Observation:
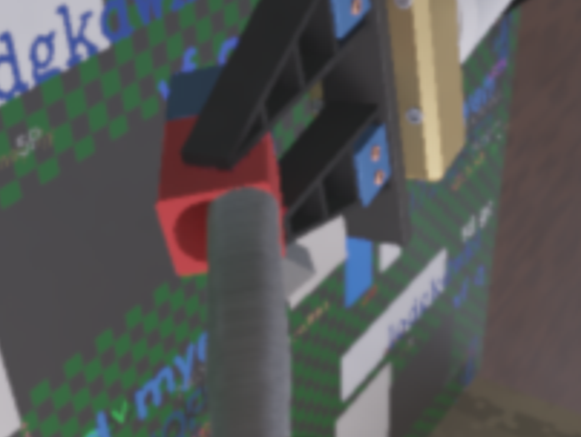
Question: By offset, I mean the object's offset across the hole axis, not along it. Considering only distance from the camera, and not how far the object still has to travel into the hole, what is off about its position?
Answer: It is too close to the camera
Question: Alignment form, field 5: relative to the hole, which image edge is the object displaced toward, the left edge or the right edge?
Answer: Right edge
